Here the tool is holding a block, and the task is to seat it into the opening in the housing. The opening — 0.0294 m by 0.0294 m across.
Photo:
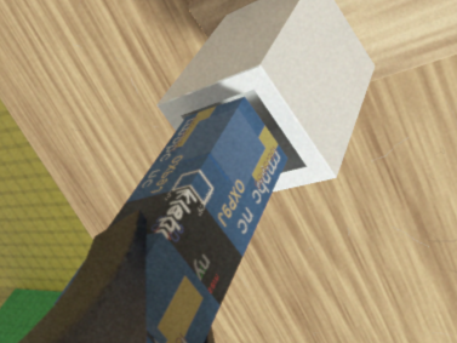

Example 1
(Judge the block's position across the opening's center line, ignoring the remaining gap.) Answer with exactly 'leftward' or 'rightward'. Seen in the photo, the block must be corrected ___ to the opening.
rightward
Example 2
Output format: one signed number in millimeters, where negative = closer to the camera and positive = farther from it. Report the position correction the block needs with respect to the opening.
1.0
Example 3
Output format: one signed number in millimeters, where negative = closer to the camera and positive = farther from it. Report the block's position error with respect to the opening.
-1.0
